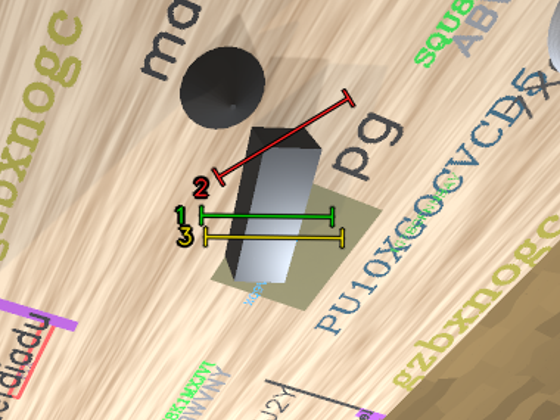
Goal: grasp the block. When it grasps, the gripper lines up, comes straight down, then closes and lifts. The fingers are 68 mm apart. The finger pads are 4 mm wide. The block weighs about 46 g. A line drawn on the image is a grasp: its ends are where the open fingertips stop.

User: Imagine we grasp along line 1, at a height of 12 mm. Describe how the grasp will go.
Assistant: It's held firmly, and lifts cleanly.
